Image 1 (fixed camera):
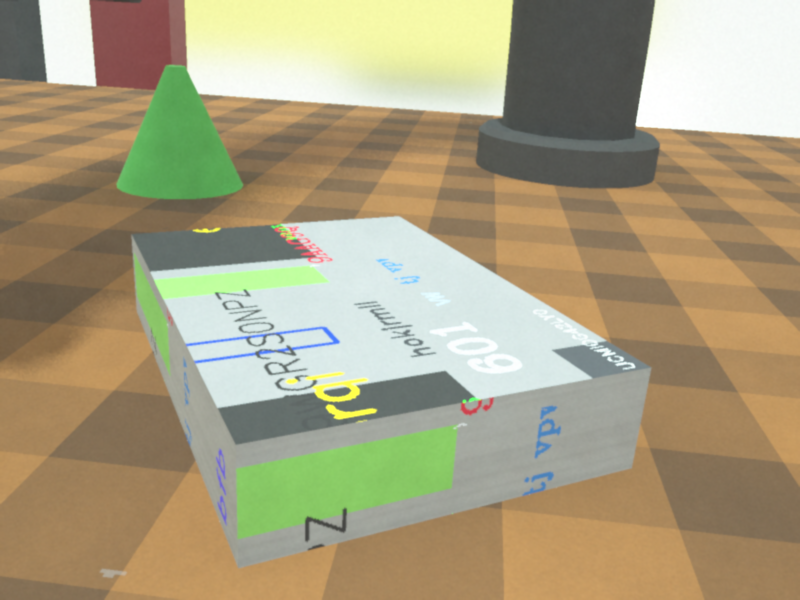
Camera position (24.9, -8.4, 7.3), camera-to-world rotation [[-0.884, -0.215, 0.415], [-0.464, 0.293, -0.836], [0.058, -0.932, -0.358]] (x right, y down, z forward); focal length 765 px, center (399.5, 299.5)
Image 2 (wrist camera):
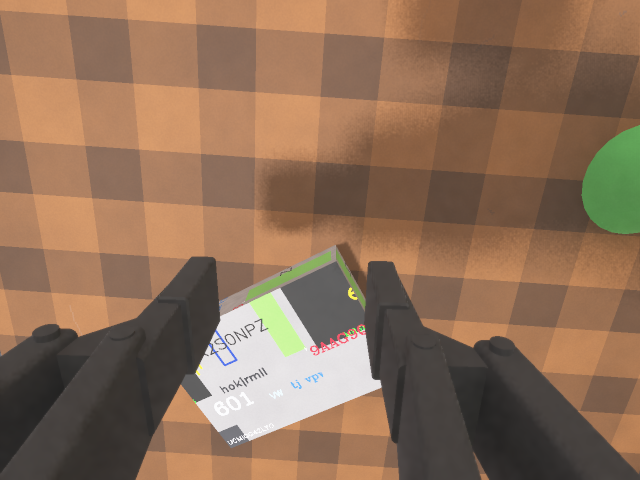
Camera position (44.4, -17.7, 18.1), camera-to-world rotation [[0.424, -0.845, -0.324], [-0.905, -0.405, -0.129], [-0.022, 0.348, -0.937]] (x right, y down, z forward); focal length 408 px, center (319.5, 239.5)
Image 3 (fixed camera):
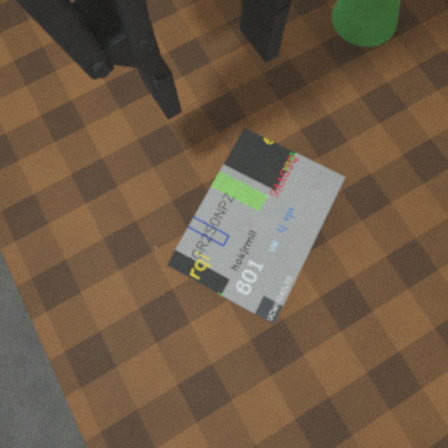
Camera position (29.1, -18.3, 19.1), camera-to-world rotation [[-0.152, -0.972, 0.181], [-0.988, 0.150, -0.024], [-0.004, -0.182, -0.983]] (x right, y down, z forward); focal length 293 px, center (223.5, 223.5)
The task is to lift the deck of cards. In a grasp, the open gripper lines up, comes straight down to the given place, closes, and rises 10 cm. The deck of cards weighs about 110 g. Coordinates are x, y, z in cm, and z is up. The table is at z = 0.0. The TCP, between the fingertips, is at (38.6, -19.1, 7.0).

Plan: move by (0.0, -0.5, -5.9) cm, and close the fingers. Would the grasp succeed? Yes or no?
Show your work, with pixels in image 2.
Open fingertips: (263, 232) and (365, 235)
Their height above the table: 1.1 cm
Way in: clear.
The fingers overlap it by 0.8 cm from their tips.
They meet a corner or a slope.
That's too steep for friction to hold.
Answer: No

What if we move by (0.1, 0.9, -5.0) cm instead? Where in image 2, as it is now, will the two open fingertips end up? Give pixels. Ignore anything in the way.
(230, 225) and (338, 228)

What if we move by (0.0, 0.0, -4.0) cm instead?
(244, 243) and (357, 246)
